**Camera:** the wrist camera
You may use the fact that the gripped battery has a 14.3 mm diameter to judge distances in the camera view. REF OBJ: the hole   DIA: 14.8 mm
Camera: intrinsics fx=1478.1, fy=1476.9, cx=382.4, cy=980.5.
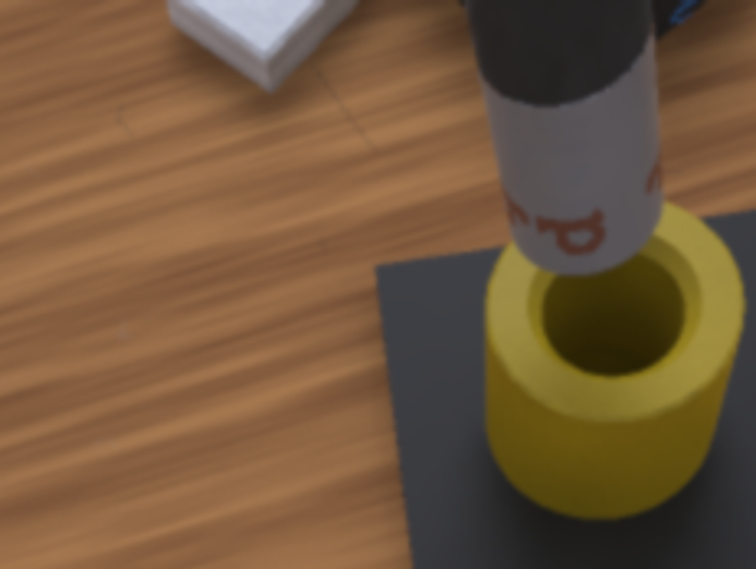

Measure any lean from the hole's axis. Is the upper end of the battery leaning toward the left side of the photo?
Yes
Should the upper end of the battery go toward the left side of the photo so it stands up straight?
No
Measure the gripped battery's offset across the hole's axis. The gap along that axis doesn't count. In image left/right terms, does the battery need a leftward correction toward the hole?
No
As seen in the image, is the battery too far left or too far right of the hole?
Too far left
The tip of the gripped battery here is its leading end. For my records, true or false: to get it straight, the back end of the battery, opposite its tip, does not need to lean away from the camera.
True
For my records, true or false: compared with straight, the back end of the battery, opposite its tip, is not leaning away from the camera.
False
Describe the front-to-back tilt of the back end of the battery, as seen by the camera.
Leaning away from the camera
